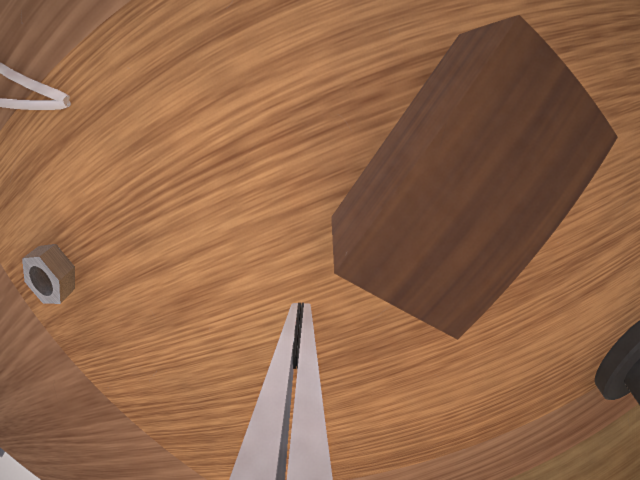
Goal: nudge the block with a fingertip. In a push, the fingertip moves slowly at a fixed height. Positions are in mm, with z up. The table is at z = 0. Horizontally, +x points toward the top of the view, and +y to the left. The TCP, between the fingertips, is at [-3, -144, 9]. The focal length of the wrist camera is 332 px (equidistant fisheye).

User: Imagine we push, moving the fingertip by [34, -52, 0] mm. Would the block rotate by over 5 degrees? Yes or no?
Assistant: Yes
